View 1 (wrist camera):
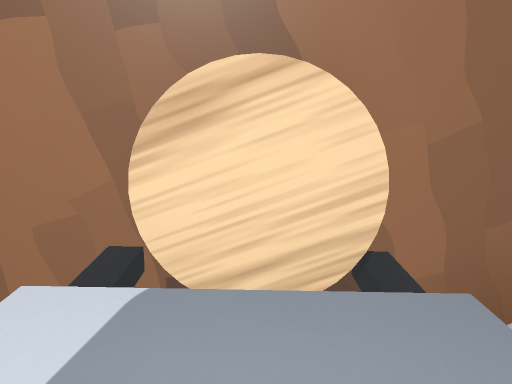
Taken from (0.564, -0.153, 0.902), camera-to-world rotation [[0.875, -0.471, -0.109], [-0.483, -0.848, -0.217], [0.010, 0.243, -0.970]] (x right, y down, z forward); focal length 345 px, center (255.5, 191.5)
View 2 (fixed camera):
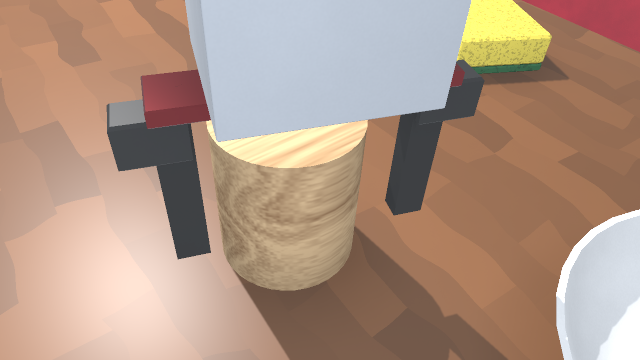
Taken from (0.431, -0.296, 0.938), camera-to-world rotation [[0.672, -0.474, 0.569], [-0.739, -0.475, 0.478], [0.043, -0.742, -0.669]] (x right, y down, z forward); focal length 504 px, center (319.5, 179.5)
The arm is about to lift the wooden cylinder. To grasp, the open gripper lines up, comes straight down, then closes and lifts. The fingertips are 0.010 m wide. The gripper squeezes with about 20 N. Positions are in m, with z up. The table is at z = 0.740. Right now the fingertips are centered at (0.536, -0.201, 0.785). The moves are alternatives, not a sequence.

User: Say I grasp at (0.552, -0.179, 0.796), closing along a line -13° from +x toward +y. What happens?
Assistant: It's held firmly, and lifts cleanly.

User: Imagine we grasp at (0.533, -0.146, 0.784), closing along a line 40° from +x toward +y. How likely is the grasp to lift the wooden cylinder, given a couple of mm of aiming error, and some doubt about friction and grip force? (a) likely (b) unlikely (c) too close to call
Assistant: b

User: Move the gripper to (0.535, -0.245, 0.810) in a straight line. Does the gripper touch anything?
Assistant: No.
